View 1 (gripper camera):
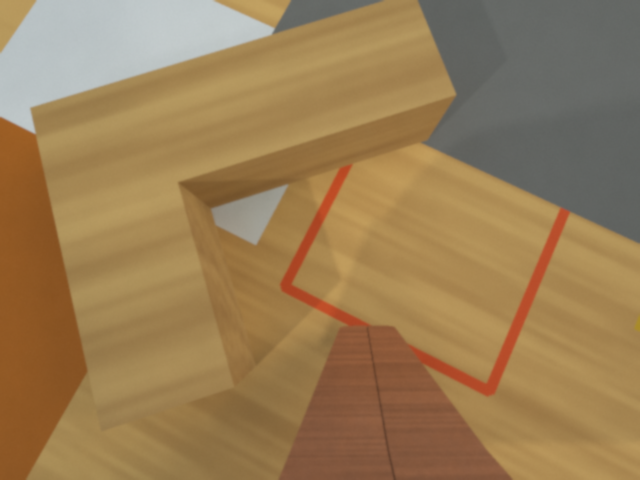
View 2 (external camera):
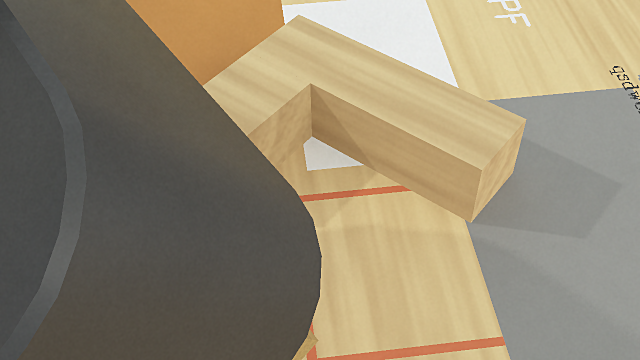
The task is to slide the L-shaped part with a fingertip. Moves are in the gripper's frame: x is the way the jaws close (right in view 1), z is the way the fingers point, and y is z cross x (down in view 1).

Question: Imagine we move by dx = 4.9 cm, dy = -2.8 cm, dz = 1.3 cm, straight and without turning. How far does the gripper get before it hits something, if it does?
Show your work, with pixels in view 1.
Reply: Path of the gripper's tip: [366, 331] to [572, 202]
Height above the table: 0.9 cm to 1.6 cm
Nothing is in the way.
Answer: All the way

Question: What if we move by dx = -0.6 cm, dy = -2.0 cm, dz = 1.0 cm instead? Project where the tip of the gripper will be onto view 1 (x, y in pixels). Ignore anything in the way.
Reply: [341, 240]
